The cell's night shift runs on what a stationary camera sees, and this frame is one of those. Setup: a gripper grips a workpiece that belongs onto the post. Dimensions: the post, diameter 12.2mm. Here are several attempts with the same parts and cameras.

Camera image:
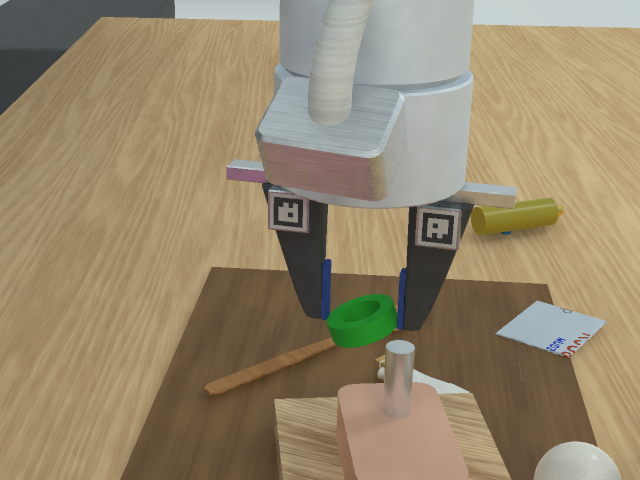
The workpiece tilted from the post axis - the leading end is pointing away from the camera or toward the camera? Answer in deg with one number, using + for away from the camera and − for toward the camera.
-1
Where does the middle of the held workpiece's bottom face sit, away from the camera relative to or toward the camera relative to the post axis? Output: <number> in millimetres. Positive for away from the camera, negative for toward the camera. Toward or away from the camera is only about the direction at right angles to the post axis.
2.5
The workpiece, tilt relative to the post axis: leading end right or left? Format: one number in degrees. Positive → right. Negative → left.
20

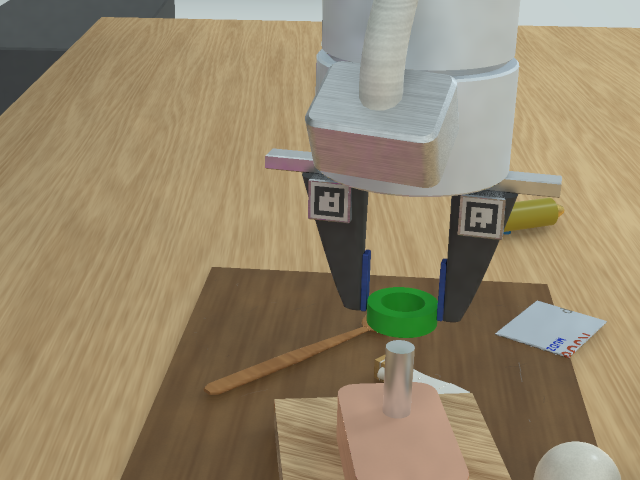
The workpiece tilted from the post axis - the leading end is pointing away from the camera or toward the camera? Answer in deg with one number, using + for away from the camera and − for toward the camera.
0
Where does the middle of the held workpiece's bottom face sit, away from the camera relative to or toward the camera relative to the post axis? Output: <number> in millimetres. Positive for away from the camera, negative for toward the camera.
0.0
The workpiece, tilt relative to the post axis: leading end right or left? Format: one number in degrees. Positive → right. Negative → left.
0

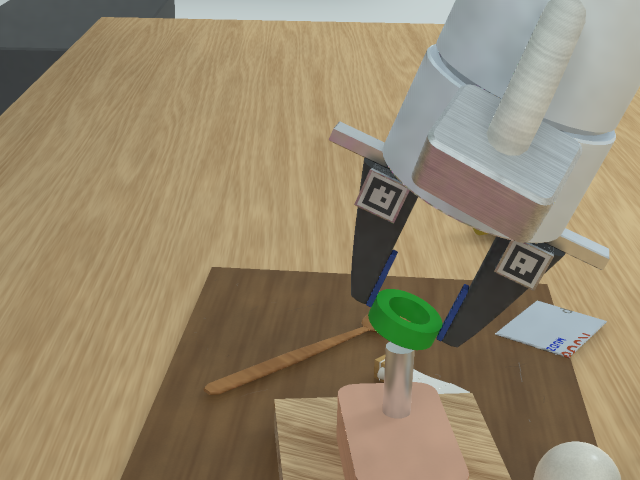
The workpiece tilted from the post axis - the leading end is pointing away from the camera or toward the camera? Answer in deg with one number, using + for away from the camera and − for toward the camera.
4
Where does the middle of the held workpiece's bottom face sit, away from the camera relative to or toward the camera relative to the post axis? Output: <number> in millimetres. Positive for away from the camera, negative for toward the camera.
-3.4
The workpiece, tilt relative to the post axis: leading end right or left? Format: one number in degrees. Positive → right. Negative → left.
-21

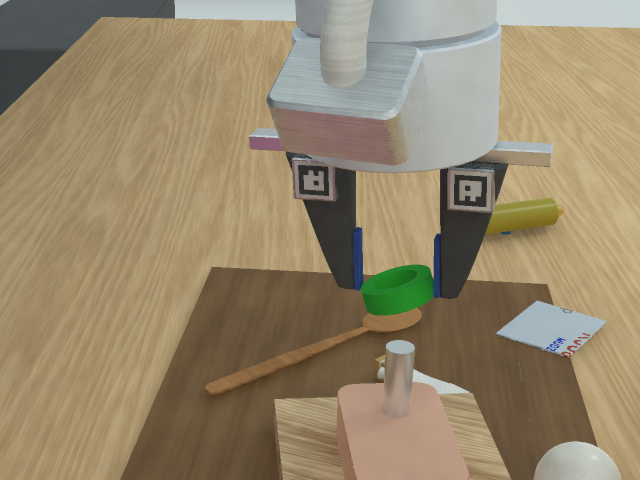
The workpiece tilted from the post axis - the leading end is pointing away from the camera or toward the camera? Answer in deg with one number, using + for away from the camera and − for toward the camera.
-4
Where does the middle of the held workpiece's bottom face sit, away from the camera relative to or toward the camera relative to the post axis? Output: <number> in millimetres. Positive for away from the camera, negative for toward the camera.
-6.0
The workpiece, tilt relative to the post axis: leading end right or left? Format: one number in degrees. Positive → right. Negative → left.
19

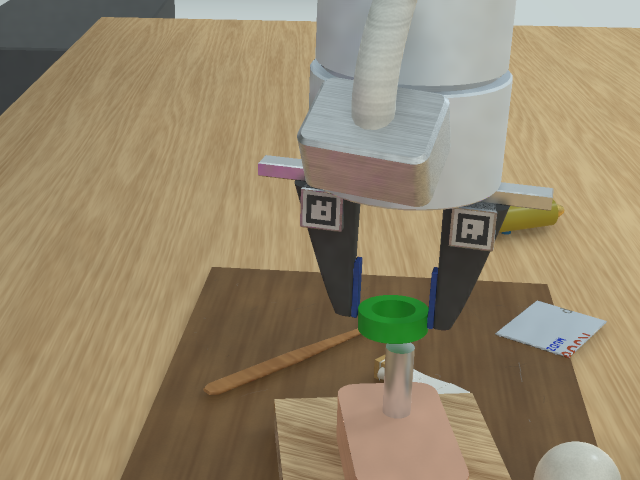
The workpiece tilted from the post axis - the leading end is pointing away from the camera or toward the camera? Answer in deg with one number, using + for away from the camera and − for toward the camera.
-2
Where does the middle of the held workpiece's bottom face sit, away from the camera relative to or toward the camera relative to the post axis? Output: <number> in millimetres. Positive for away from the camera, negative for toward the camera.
0.7
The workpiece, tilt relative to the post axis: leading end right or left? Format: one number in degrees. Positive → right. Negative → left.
1

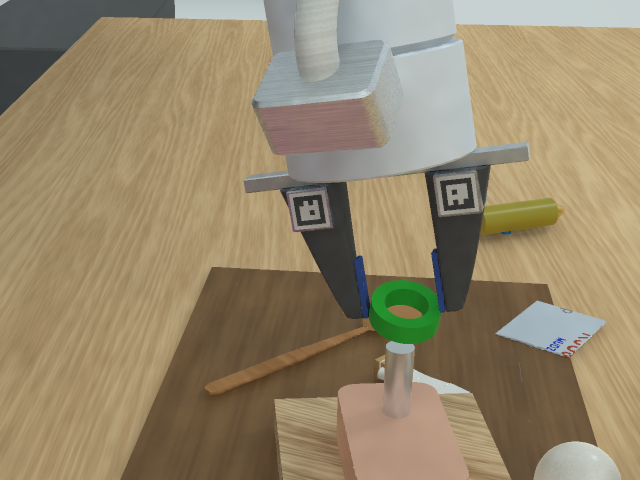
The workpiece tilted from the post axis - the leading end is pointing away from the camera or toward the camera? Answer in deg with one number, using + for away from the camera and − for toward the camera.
16
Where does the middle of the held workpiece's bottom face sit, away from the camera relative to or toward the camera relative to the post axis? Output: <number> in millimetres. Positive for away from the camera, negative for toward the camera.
1.6
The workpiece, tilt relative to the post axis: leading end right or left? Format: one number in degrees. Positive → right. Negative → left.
-5

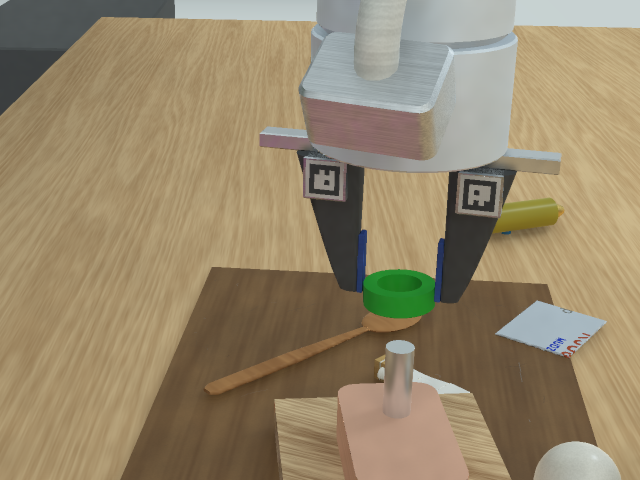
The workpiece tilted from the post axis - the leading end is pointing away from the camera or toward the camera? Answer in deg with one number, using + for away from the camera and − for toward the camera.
-1
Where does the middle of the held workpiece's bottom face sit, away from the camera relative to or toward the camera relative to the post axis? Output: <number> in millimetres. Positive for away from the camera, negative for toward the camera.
-3.7
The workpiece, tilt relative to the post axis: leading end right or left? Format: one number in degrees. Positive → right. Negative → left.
2

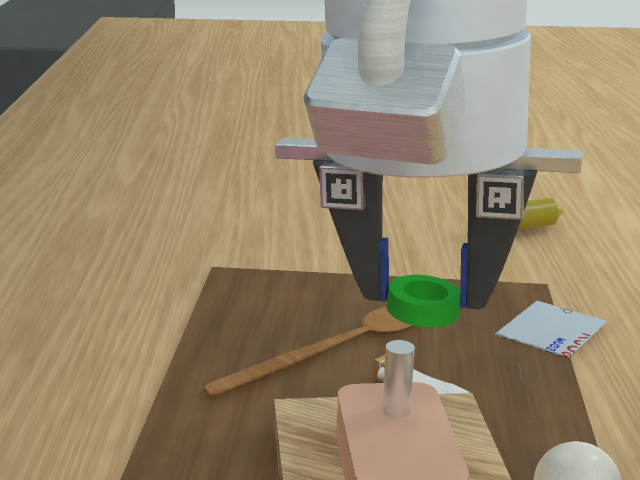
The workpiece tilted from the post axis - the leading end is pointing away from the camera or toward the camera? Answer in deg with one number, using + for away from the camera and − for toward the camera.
0
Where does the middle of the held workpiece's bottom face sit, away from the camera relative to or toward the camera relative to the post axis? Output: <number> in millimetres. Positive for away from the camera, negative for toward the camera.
-10.3
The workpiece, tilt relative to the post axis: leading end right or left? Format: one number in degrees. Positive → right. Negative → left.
-3
